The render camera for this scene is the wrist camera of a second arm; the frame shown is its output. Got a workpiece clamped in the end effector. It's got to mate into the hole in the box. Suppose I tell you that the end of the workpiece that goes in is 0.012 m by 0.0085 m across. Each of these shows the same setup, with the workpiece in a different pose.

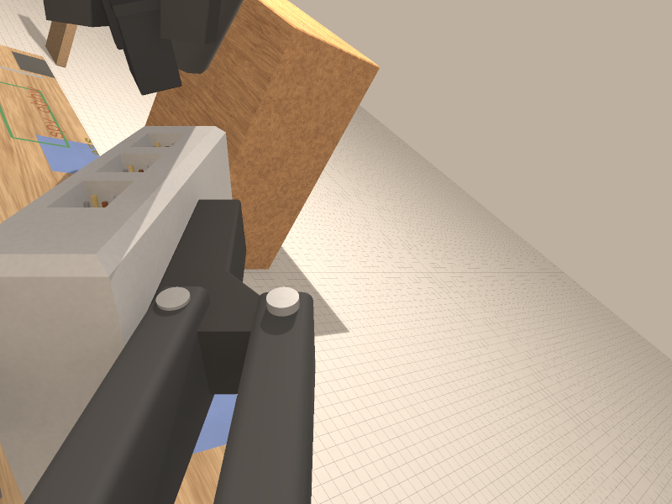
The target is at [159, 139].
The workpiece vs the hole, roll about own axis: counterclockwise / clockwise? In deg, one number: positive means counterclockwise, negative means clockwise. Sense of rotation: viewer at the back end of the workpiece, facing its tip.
26.7
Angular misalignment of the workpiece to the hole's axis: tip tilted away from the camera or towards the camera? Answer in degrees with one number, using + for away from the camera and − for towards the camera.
18.5
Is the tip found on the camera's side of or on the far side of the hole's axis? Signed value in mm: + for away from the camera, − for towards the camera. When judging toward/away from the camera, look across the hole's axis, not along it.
3.9
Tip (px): [155, 79]
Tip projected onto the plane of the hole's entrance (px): [164, 135]

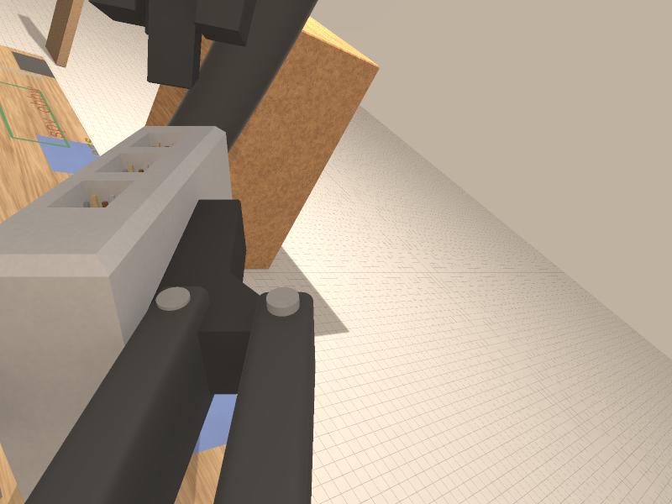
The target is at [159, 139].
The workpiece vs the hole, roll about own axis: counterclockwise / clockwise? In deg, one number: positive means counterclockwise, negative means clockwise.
6.6
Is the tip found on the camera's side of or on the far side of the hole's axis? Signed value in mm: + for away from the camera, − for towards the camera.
-1.6
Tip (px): [174, 81]
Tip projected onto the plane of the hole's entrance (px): [182, 139]

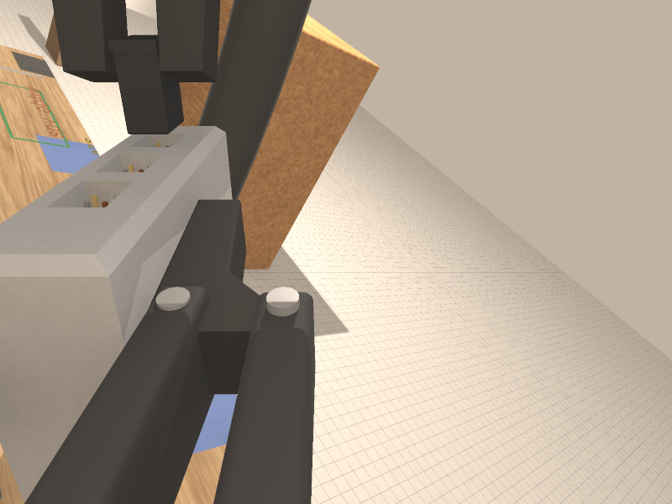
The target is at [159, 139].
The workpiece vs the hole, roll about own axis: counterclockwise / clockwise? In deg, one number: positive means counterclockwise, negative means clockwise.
0.0
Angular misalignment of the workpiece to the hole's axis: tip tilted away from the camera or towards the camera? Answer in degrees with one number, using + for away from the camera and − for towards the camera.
0.0
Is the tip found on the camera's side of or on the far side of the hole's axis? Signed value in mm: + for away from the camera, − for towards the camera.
0.0
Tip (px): [157, 128]
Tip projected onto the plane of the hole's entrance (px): [159, 139]

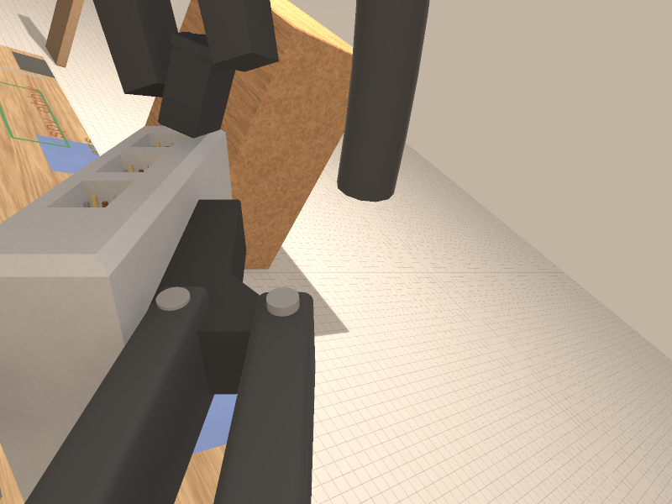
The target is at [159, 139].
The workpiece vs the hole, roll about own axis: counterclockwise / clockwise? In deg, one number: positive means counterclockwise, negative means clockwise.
-14.8
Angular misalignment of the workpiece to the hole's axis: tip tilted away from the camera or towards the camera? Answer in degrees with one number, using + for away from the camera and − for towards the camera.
6.2
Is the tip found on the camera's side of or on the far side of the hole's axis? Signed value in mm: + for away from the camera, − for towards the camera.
-2.6
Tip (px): [190, 127]
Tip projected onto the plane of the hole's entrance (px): [191, 140]

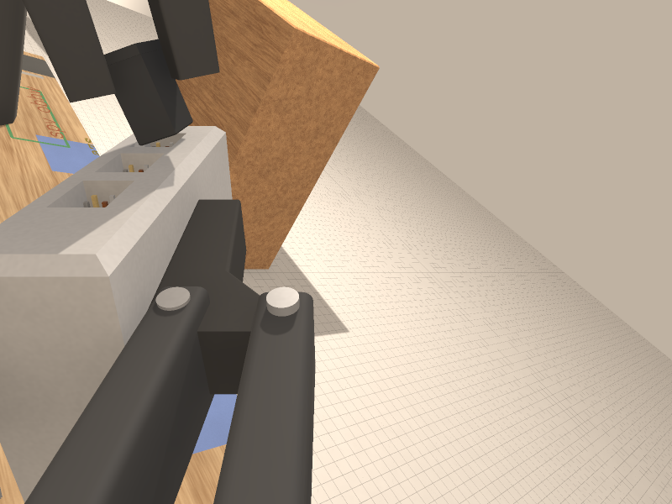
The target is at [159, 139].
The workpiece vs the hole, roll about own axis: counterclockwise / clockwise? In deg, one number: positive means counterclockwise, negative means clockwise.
-2.4
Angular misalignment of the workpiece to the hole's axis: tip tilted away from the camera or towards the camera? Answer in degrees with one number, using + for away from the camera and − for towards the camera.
-7.0
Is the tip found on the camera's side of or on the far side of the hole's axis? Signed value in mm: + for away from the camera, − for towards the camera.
-1.3
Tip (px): [167, 133]
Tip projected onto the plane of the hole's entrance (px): [168, 140]

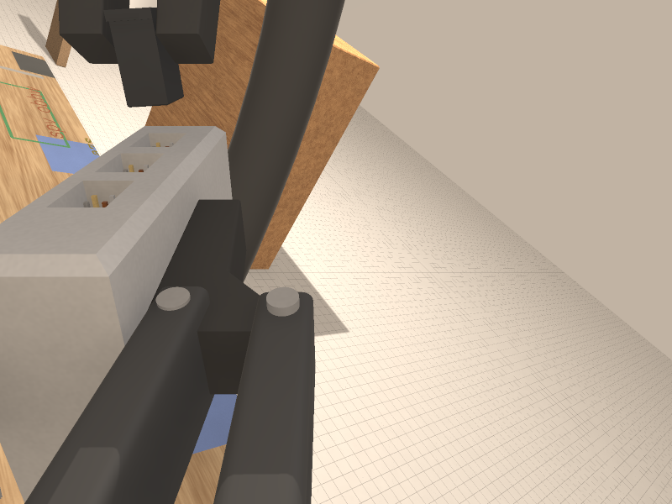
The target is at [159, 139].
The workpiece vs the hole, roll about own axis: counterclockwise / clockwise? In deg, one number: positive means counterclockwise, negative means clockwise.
0.0
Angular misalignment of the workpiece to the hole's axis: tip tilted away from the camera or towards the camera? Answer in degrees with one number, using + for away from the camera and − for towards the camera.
-3.3
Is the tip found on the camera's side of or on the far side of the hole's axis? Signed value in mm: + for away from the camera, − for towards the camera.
2.2
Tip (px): [157, 102]
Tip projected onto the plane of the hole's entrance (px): [162, 137]

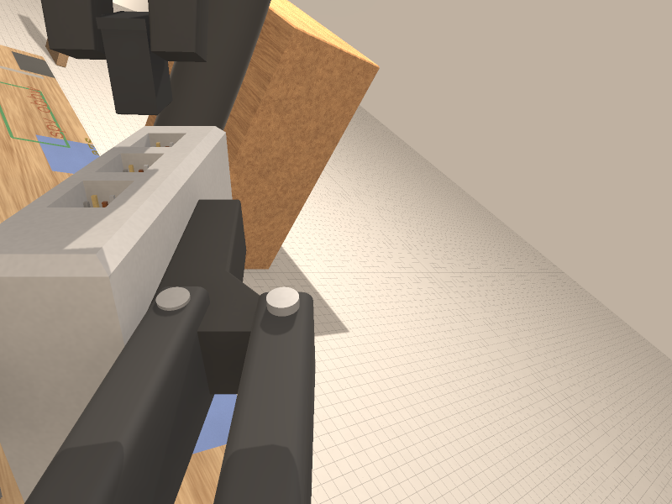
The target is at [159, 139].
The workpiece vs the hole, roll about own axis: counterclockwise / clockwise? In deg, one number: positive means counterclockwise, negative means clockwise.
1.8
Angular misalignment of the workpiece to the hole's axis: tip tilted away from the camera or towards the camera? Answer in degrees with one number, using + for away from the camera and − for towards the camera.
3.5
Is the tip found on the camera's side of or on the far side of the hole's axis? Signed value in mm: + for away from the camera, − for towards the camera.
1.4
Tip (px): [145, 107]
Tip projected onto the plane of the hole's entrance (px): [150, 138]

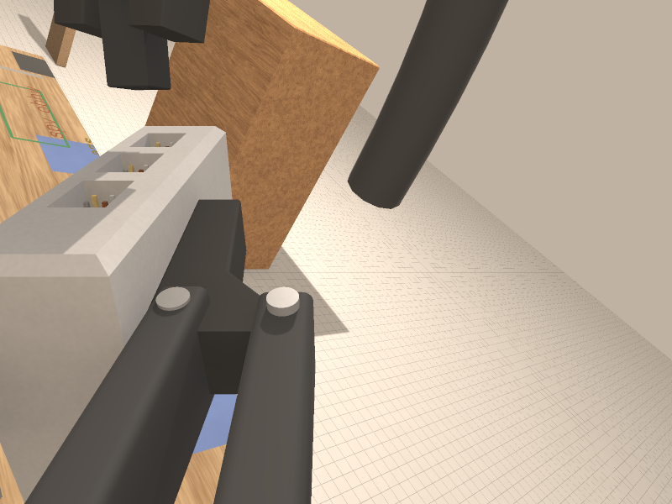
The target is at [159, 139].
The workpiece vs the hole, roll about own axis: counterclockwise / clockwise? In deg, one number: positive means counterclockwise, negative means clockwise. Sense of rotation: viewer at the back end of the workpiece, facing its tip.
-3.9
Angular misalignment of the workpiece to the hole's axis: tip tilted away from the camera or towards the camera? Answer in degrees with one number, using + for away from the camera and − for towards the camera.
-11.2
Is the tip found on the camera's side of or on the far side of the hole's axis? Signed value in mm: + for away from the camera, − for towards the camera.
1.9
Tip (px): [140, 88]
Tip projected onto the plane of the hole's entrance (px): [149, 138]
